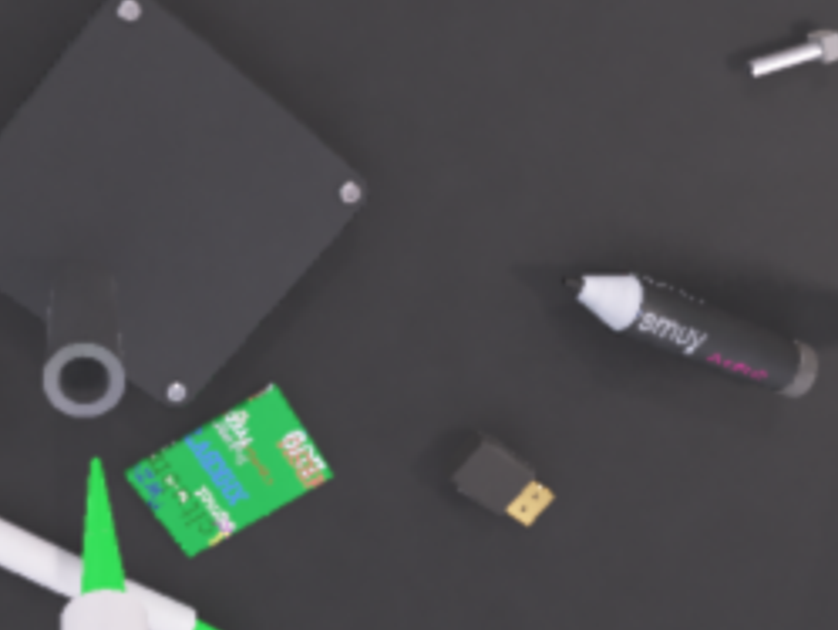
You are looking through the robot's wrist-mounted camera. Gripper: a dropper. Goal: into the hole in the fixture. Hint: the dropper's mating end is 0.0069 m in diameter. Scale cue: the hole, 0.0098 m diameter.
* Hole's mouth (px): (84, 380)
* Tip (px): (95, 462)
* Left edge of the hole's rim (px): (57, 381)
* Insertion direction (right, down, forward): [-0.11, -0.36, 0.93]
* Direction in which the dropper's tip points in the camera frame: [-0.11, -0.50, 0.86]
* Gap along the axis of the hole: 27.5 mm
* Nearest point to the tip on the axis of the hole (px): (85, 455)
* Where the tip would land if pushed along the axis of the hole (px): (93, 386)

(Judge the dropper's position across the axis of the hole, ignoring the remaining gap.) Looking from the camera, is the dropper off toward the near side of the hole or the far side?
Far side

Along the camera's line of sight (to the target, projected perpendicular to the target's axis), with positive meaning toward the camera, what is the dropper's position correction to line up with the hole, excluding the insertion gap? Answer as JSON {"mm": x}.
{"mm": 1.2}

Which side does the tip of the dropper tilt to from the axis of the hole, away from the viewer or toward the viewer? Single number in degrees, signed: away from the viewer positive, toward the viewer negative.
-9

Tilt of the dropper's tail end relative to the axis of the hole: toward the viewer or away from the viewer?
Away

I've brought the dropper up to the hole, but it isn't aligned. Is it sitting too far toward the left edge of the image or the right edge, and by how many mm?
The right edge, 1.7 mm

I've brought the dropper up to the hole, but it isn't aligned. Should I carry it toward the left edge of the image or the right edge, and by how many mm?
The left edge, 1.7 mm
